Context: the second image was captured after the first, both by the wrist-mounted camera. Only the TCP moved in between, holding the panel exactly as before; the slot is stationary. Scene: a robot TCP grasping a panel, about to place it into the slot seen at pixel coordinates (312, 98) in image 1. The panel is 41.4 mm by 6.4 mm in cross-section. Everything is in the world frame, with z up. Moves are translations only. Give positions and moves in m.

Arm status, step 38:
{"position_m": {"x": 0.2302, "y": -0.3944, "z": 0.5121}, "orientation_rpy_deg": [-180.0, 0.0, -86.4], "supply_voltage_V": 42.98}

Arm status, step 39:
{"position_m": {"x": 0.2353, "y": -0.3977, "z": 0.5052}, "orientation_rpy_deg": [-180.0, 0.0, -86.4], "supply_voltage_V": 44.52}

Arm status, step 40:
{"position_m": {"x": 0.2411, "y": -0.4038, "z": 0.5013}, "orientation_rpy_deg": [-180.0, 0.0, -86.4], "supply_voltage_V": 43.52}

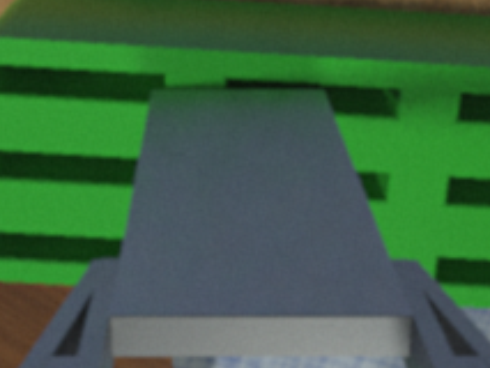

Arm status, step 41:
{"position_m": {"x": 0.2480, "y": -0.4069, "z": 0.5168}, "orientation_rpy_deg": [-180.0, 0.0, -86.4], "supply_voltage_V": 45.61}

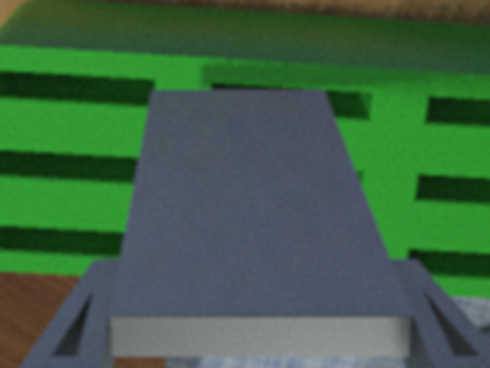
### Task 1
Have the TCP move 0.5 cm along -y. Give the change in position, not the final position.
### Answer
{"x": 0.0000, "y": -0.0050, "z": 0.0000}
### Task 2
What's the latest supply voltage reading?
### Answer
45.61 V
